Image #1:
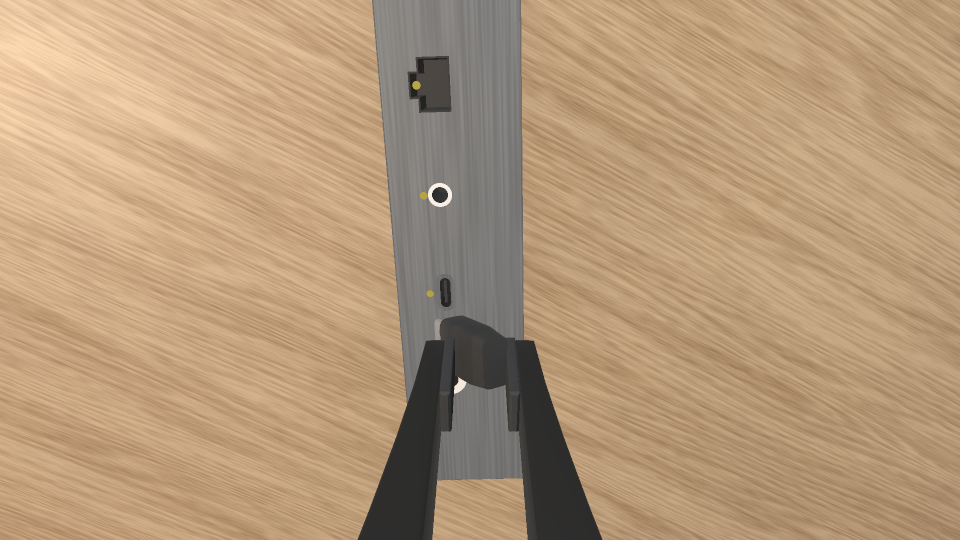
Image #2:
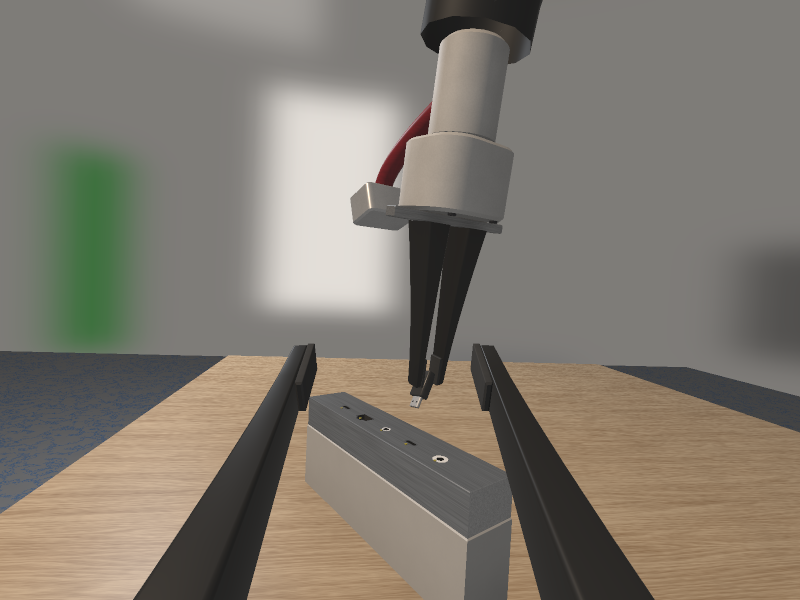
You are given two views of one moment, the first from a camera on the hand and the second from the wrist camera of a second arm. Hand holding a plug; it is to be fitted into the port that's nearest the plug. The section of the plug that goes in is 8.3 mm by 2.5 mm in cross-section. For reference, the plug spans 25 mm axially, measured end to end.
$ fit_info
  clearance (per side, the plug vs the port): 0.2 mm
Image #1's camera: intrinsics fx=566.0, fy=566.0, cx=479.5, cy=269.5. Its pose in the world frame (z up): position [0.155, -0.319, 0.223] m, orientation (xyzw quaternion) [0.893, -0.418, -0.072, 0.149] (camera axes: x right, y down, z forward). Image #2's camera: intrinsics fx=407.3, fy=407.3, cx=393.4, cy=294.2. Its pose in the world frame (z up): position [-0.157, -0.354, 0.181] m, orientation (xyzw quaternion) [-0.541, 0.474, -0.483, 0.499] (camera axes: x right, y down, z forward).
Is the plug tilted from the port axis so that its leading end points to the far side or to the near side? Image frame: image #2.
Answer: near side
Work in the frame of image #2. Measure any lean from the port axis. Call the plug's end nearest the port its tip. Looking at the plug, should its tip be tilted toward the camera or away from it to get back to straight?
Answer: away
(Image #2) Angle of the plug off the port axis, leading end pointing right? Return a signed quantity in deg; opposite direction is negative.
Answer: -19
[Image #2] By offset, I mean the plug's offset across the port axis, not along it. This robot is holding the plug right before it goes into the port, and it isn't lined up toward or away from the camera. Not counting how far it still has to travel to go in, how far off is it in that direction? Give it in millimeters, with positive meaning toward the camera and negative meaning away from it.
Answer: +1.2 mm
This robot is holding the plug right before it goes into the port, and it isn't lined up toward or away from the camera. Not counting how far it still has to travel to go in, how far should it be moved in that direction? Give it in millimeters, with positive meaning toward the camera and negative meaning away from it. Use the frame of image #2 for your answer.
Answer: -1.2 mm
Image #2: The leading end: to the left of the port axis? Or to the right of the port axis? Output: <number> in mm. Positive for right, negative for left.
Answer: 0.8
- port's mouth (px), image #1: (445, 292)
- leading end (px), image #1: (439, 334)
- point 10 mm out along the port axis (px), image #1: (443, 306)
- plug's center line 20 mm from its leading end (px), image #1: (483, 357)
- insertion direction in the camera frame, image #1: [0.00, -0.33, 0.95]
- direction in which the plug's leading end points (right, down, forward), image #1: [-0.52, -0.14, 0.84]
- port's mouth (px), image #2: (410, 442)
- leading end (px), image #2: (414, 407)
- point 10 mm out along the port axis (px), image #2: (411, 427)
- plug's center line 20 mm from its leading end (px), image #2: (425, 378)
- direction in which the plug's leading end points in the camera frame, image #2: [-0.39, 0.83, -0.39]
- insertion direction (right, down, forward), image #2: [-0.05, 1.00, 0.04]
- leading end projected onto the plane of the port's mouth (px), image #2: (412, 443)
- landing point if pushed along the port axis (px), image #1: (445, 297)
